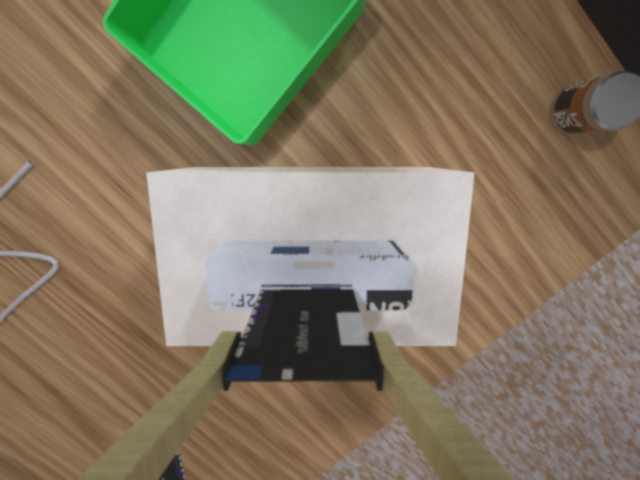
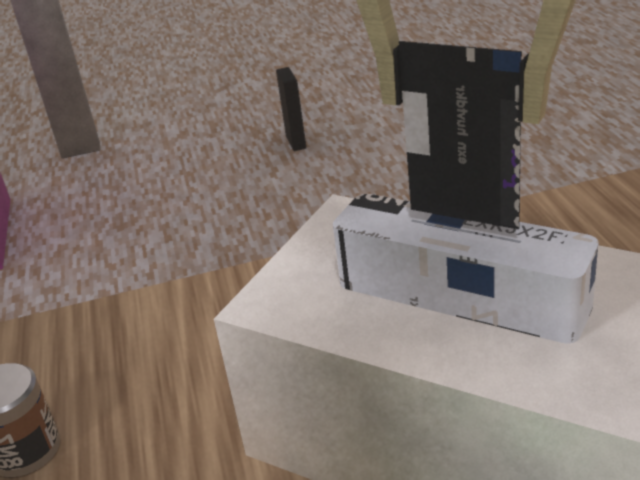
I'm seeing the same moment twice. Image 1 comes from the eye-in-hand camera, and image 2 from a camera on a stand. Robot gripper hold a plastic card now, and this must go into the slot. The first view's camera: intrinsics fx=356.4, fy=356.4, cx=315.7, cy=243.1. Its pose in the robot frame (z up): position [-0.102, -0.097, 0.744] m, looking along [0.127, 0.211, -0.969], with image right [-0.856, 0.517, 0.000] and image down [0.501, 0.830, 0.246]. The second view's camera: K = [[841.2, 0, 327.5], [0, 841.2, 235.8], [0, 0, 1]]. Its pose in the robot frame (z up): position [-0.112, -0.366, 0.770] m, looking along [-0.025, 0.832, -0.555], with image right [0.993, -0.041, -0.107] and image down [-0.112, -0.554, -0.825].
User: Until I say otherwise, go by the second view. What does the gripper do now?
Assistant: It's lined up and straight, so guide it straight in.
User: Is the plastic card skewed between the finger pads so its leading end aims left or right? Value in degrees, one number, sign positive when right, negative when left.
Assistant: 0.5
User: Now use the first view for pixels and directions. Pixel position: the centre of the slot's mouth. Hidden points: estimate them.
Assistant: (306, 286)
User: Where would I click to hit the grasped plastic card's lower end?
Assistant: (306, 289)
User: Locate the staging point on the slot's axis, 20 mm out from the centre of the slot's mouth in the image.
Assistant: (305, 299)
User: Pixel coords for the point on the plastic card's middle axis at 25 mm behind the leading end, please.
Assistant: (306, 307)
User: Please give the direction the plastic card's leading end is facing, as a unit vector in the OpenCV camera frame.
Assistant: [-0.01, -0.25, 0.97]
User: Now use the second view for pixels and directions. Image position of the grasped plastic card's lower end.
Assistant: (463, 219)
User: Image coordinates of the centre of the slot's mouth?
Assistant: (464, 230)
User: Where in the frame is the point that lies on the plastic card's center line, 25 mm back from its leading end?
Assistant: (462, 173)
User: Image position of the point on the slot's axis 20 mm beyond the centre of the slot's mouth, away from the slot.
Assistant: (463, 195)
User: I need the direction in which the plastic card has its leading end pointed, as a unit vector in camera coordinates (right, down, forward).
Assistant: [0.12, 0.83, 0.55]
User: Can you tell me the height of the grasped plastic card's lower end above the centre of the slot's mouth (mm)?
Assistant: 6.8 mm
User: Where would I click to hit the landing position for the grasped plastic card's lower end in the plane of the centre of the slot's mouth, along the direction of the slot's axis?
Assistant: (463, 231)
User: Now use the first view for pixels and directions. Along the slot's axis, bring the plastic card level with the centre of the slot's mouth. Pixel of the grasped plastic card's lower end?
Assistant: (307, 285)
